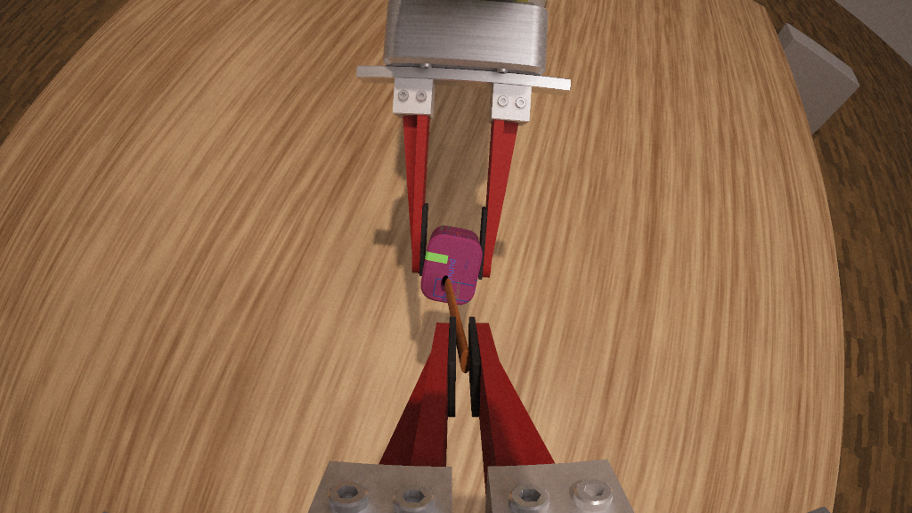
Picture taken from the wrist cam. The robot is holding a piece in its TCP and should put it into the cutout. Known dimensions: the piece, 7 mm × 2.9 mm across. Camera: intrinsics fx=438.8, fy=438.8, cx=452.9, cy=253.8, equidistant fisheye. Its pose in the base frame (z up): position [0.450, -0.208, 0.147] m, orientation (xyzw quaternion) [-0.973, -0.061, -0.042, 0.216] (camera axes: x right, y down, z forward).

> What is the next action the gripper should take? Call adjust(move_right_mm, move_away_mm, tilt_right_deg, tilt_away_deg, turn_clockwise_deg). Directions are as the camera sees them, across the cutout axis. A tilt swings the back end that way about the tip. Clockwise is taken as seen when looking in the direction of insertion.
adjust(-1.6, 2.3, -5, -1, 10)
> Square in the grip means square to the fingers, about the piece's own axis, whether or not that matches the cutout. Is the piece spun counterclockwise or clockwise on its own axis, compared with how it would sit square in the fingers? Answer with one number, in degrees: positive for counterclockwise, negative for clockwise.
-1
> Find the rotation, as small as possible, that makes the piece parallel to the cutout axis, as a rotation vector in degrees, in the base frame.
[0, -4, -3]
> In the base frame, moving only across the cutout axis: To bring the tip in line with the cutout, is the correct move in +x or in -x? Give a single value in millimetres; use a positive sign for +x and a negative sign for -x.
-1.5
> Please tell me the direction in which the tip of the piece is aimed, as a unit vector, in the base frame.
[-0.05, 0.61, -0.79]
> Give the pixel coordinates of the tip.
(448, 286)
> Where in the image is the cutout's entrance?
(444, 283)
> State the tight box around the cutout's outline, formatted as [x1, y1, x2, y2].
[440, 275, 448, 291]
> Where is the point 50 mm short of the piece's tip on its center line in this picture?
(459, 334)
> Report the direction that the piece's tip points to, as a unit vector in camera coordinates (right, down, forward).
[-0.08, -0.22, 0.97]
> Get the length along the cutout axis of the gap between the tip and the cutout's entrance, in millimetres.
11.6 mm
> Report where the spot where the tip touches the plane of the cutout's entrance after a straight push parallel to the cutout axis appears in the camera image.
(448, 279)
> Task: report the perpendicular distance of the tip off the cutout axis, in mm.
2.8 mm
